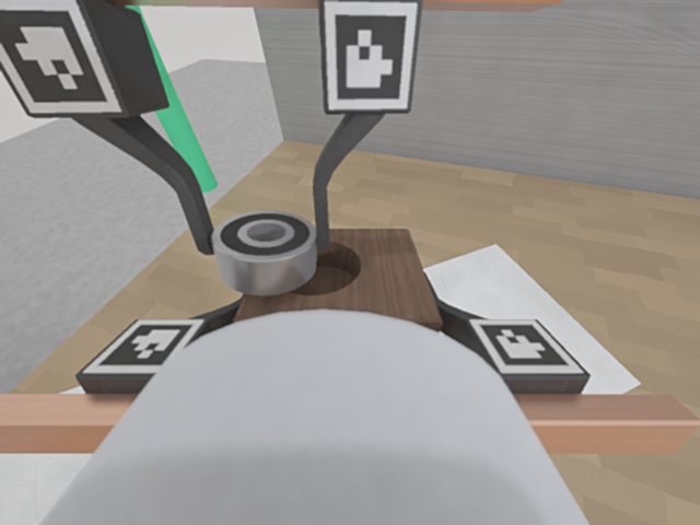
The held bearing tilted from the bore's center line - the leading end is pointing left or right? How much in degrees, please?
left, 6 degrees

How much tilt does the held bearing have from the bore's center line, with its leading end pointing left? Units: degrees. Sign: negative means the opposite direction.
6

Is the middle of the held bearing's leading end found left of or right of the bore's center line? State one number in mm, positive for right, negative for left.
-13.8

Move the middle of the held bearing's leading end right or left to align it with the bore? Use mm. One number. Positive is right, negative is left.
13.8
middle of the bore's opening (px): (315, 264)
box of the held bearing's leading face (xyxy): [218, 240, 316, 295]
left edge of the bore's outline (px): (269, 271)
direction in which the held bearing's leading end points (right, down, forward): [-0.10, 0.81, 0.57]
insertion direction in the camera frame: [0.00, 0.81, 0.58]
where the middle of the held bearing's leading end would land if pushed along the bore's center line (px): (270, 270)
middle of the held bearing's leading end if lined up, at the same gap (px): (315, 258)
